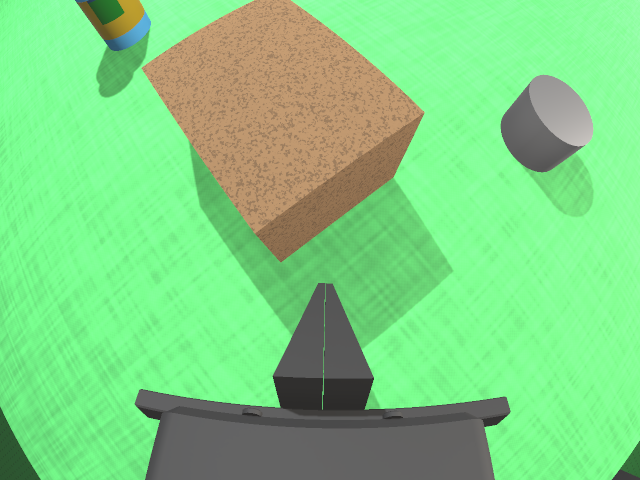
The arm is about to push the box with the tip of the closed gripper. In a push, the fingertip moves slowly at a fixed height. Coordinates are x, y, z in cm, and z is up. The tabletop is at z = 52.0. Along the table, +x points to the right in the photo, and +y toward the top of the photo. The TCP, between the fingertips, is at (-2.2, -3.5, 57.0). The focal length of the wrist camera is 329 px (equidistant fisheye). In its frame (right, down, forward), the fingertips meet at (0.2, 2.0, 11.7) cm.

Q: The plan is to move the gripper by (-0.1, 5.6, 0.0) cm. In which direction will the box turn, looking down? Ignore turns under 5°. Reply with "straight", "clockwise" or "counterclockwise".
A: counterclockwise

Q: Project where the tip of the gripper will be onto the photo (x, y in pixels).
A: (323, 153)

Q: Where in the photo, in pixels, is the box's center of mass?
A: (275, 120)

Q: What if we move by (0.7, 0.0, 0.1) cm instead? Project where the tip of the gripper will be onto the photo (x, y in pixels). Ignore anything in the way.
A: (344, 296)

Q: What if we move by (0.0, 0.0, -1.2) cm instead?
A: (325, 298)

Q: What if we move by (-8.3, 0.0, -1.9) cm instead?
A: (145, 293)

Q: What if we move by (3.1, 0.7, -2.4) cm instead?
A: (394, 282)

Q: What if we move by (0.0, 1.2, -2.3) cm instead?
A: (324, 270)

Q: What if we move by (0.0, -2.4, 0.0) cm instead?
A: (325, 362)
